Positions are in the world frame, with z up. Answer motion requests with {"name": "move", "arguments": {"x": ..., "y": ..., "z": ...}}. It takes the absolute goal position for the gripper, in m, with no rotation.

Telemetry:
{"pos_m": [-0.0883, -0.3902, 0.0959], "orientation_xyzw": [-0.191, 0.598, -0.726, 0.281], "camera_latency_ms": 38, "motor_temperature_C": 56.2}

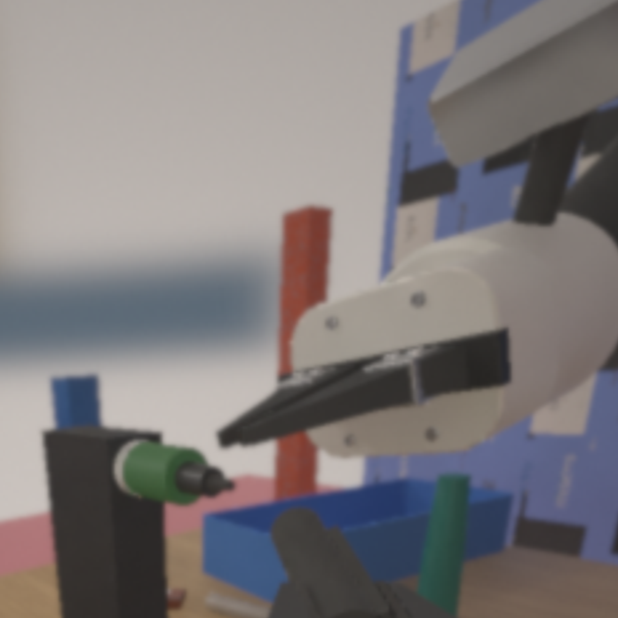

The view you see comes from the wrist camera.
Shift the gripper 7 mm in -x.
{"name": "move", "arguments": {"x": -0.0953, "y": -0.3902, "z": 0.0959}}
